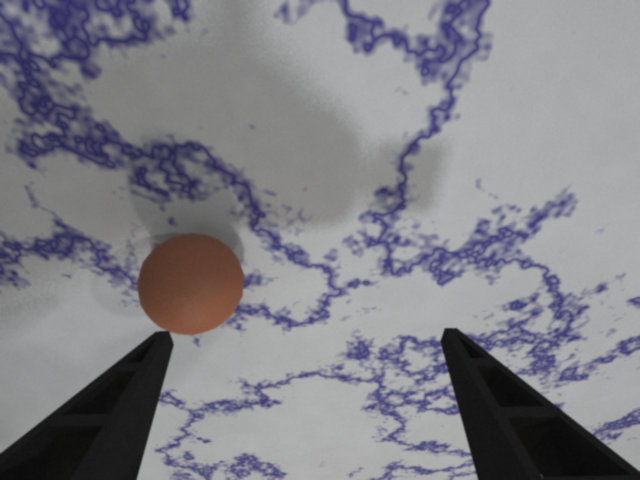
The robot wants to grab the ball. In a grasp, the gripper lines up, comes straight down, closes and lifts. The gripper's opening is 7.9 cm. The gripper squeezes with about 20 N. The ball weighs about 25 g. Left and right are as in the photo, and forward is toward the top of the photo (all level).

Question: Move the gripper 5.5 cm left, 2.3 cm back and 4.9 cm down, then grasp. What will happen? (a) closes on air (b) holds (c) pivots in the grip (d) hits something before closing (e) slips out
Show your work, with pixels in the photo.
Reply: Open fingertips: (94, 283) and (275, 282)
Their height above the table: 1.9 cm
Way in: clear.
The fingers overlap it by 2.4 cm from their tips.
Width at the pads: 4.3 cm
Once gripped, the pads press on it head-on.
Weight: about 25 g
Center of mass: (193, 283), 0.3 cm horizontally from the middle of where it's gripped
The pads can hold that.
Answer: b

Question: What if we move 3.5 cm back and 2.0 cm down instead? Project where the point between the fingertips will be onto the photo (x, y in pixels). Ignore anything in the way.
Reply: (310, 352)

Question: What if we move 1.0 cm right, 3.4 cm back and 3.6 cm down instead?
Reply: (334, 320)

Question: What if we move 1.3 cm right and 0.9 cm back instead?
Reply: (352, 354)

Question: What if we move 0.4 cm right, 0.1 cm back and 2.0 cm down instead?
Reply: (321, 291)

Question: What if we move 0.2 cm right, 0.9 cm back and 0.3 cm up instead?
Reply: (317, 363)

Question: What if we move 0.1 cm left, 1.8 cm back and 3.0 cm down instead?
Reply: (306, 305)

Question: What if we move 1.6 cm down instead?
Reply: (308, 298)

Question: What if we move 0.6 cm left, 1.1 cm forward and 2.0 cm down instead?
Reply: (287, 263)
